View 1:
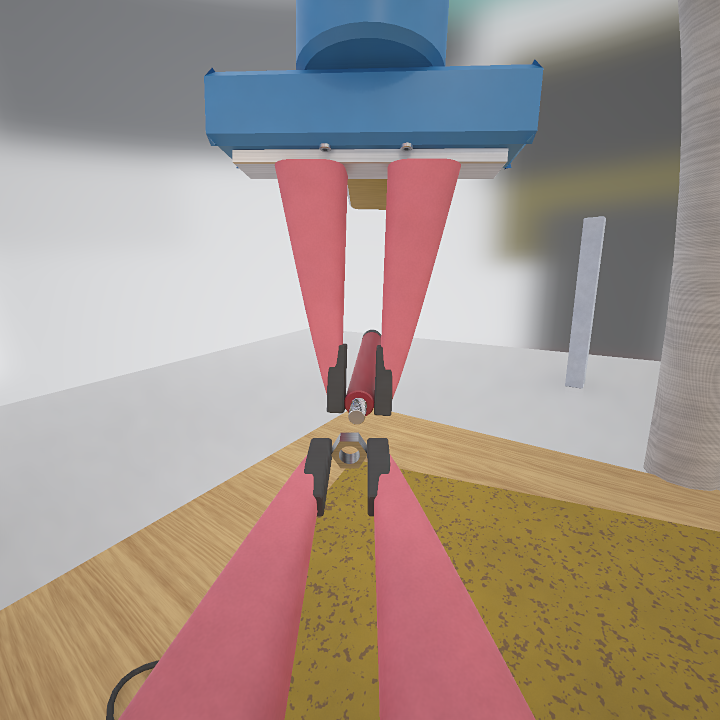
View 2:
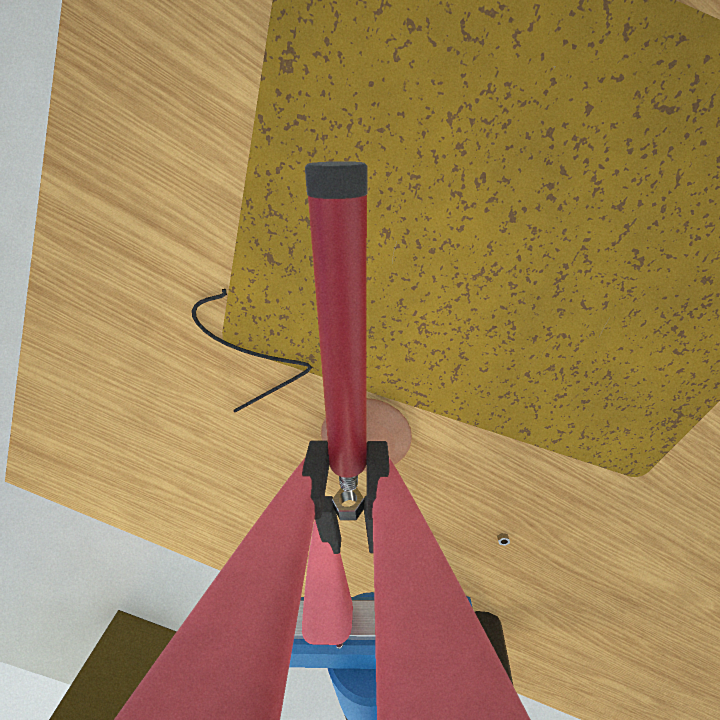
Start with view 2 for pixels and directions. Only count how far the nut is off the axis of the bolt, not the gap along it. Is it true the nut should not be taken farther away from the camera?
Yes

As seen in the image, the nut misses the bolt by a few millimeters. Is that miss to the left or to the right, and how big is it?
To the left, 0.7 mm

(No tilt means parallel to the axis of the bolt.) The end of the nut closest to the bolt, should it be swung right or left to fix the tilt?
It should be swung right.
